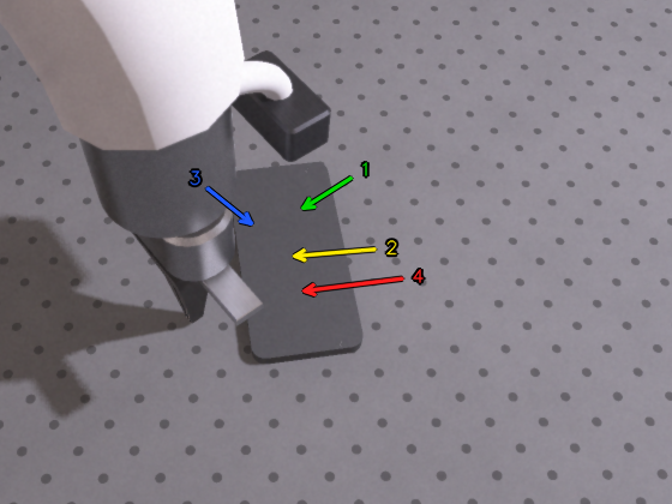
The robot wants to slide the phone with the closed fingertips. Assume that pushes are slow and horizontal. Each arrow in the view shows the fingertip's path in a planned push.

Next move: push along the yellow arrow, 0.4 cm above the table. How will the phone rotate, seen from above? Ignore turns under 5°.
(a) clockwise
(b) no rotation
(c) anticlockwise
b
